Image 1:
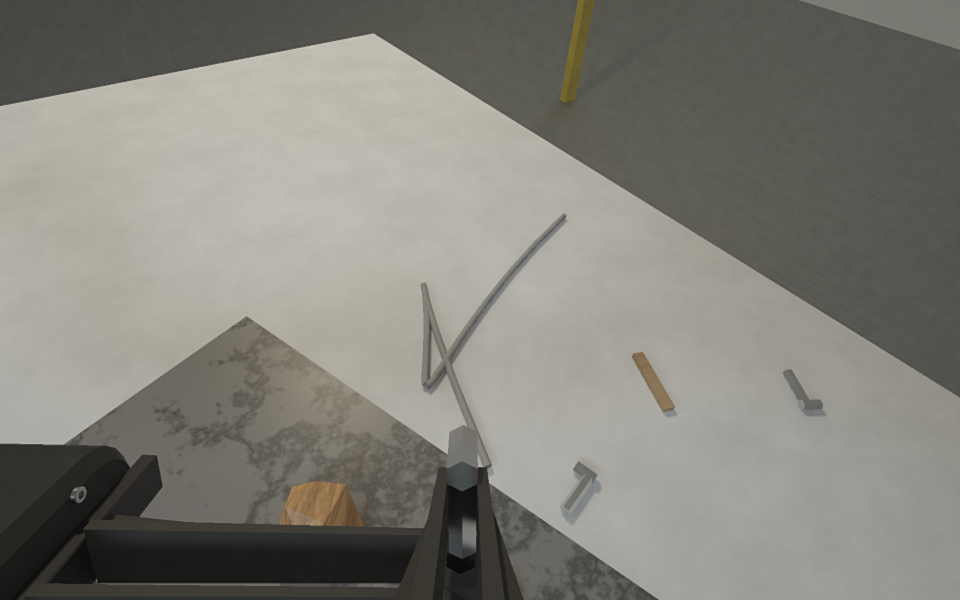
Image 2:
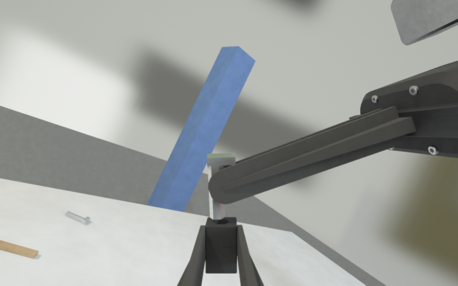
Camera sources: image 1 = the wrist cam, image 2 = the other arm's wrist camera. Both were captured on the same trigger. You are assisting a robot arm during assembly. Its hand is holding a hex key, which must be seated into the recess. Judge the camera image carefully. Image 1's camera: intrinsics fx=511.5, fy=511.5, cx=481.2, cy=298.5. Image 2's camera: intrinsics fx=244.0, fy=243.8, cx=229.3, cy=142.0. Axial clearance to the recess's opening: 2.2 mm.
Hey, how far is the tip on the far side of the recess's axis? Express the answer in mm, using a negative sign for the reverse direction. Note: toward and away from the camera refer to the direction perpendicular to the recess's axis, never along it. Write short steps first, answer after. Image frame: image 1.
Image 1: tip at [462, 548], recess at [460, 560]
Image 2: tip at [217, 218], recess at [221, 221]
Let g be the gap along the axis, d the offset away from image 1's camera, and s the offset to the right in image 1
s ≈ 0.4 mm
In image 1 it looks 3.2 mm out along the axis: 0.68 g + 0.74 d = 3.2
In image 2 it looks 2.2 mm out along the axis: 0.94 g + 0.01 d + 0.33 s = 2.2
Solving: g = 2.2 mm, d = 2.3 mm
Final answer: 2.3
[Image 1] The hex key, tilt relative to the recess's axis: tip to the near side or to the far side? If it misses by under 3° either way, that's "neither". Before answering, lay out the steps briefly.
If it were straight, the hex key would be seen about 44° from end-on
It's seen about 46° from end-on
Its back end leans 46 - 44 = 2° to the far side, so its tip points to the near side
Final answer: neither
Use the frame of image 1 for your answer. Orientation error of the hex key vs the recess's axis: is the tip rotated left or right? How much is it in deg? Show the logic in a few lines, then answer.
Tip at [462, 548]
30 mm back along its center line: [462, 462]
If it were straight, that would be at [464, 464]
The difference has a component of 2.0 px left
At about 3.61 px/mm, that's 2.0 / 3.61 = 0.6 mm
Its back end leans asin(0.6 / 30) = 1° that way, so its tip points right
Final answer: 1° right
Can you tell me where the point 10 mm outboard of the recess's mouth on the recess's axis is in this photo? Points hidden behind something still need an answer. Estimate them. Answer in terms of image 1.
[461, 533]
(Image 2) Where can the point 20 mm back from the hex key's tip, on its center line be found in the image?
[216, 185]
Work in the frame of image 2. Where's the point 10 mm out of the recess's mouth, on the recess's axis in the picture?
[221, 205]
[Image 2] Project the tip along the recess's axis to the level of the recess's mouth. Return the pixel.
[217, 221]
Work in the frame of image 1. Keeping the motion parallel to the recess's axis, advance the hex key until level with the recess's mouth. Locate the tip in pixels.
[462, 553]
